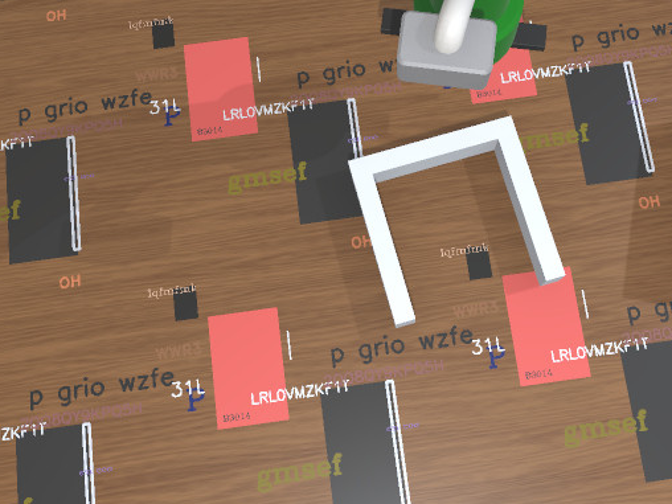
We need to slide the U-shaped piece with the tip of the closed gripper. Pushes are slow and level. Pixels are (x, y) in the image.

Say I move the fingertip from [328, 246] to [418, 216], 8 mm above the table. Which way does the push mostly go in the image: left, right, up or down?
right

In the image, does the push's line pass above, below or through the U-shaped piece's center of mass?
Through it

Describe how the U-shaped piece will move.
It slides along with almost no turn.
